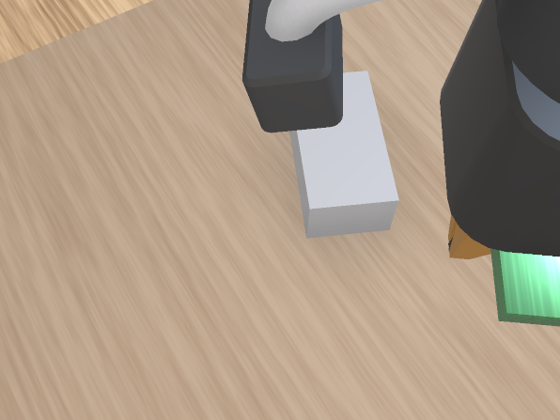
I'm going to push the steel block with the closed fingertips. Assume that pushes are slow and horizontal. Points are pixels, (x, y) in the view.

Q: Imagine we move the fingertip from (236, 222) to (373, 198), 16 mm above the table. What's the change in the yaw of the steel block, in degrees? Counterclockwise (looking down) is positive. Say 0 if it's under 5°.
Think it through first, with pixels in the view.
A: In the view, it goes mostly right.
The center of mass is at (337, 152).
The push's line passes below the center of mass.
Pushing right, below the center of mass, turns it counterclockwise.
Answer: 45
